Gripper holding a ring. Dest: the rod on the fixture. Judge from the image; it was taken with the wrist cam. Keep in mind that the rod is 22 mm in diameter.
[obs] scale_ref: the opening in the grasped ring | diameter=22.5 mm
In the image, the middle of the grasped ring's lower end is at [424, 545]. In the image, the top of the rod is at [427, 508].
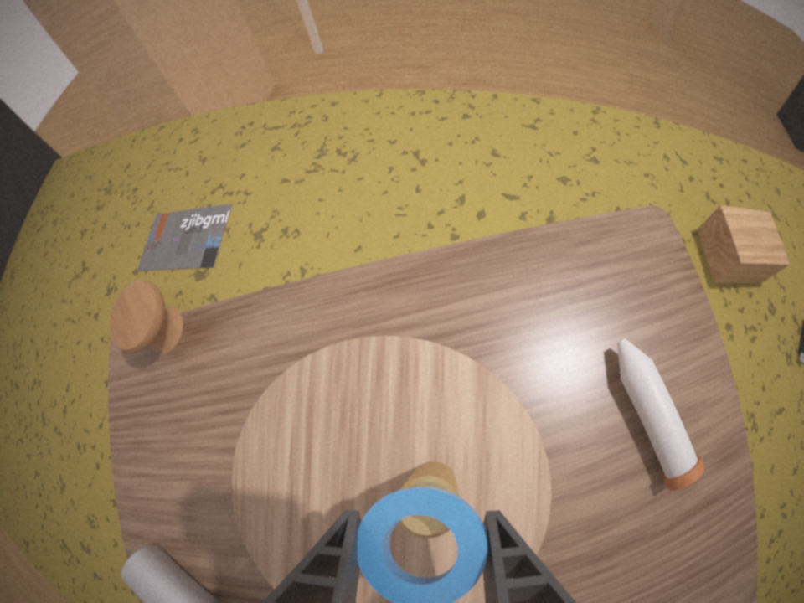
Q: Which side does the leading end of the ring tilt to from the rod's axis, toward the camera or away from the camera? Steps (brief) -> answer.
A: Leading end at [424, 545]
10 mm back along its center line: [417, 551]
If it were straight, that would be at [422, 555]
The difference has a component of 2.7 px toward the camera
At about 3.06 px/mm, that's 2.7 / 3.06 = 0.9 mm
Its tail end leans asin(0.9 / 10) = 5° that way, so its leading end points away from the camera
=> away
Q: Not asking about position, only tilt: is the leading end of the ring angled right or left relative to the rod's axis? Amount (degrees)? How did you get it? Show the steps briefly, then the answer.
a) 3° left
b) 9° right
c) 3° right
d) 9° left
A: Leading end at [424, 545]
10 mm back along its center line: [417, 551]
If it were straight, that would be at [422, 555]
The difference has a component of 5.5 px left
At about 3.49 px/mm, that's 5.5 / 3.49 = 1.6 mm
Its tail end leans asin(1.6 / 10) = 9° that way, so its leading end points right
=> b
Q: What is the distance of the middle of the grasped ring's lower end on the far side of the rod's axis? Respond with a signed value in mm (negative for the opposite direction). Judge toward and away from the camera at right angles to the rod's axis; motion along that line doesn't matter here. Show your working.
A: Leading end at [424, 545], rod at [427, 508]
Gap along the axis ≈ 5.2 mm
Pushed straight on, it lands at [425, 540]
Its miss has a component of 31.8 px away from the camera
Scale that way ≈ 2.82 px/mm
Offset = 31.8 / 2.82 = 11.3 mm
=> 11.3
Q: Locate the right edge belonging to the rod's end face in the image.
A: [455, 513]
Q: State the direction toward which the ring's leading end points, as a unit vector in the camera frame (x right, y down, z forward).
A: [0.25, 0.44, 0.86]
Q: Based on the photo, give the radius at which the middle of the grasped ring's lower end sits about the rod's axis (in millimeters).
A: 11.4 mm
